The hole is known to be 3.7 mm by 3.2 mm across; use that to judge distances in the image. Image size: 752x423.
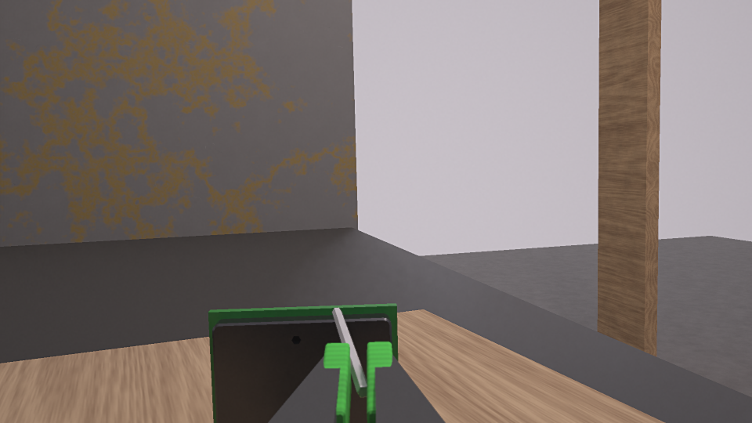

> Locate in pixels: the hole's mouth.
(296, 340)
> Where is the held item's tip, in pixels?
(336, 311)
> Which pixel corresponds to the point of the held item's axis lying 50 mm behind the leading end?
(350, 351)
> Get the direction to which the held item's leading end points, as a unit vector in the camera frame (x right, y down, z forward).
[-0.14, -0.08, 0.99]
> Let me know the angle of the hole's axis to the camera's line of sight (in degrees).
17°
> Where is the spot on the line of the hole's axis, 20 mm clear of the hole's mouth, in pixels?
(291, 356)
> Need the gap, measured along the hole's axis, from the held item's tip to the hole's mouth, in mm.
2.3 mm
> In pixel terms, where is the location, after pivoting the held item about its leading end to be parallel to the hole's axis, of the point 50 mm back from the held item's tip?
(333, 351)
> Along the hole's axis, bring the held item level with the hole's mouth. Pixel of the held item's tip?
(336, 310)
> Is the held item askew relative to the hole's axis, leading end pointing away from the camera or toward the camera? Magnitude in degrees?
away, 1°
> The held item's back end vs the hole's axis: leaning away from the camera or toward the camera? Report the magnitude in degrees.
toward, 1°
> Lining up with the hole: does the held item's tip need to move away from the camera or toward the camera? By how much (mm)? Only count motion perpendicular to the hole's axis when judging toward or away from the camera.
away, 14.2 mm
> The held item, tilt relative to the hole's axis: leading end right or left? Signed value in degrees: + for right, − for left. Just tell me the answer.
-6
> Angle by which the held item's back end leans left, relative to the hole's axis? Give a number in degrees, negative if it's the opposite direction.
-6
